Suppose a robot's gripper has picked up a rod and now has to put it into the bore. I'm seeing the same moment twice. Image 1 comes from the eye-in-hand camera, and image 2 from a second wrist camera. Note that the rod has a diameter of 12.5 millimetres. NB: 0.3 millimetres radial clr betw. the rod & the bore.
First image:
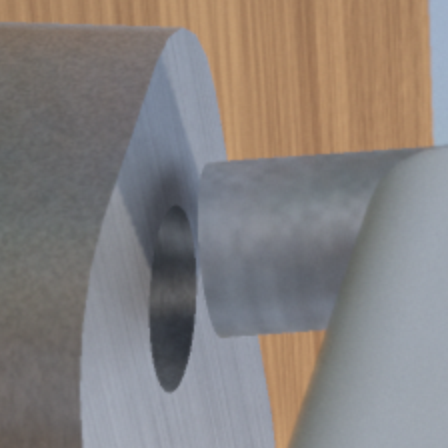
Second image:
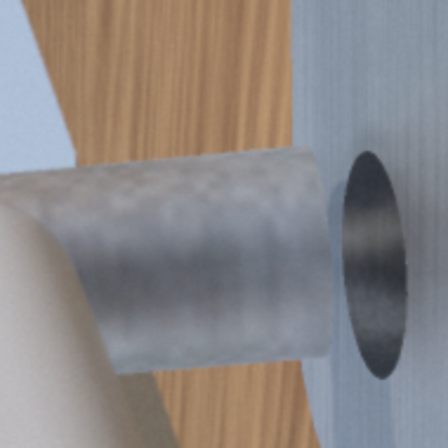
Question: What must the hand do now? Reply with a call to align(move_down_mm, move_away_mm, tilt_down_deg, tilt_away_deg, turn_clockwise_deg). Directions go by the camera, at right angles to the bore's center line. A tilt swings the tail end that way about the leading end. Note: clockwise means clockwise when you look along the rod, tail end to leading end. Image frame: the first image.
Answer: align(3.5, -3.3, 6, -3, 0)
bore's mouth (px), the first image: [173, 298]
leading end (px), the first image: [215, 250]
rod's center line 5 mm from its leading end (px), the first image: [287, 244]
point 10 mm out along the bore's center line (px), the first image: [319, 303]
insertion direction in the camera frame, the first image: [-1.00, -0.03, -0.02]
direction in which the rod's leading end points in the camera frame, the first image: [-1.00, 0.07, -0.07]
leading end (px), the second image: [315, 251]
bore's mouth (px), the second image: [373, 265]
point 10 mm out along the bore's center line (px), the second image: [195, 278]
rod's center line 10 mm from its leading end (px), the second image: [140, 266]
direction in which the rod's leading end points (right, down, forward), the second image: [0.98, -0.08, -0.15]
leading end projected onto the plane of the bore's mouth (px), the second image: [349, 248]
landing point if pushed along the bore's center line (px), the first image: [187, 249]
